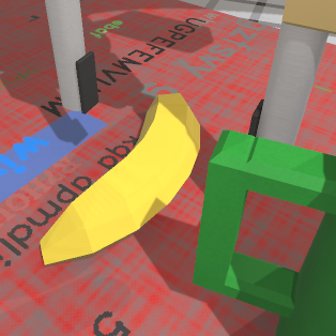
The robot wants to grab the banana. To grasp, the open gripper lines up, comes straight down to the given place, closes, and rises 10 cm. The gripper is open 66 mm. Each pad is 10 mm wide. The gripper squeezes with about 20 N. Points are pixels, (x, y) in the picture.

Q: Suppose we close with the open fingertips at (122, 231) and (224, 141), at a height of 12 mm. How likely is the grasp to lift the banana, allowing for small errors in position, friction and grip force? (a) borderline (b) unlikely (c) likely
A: b
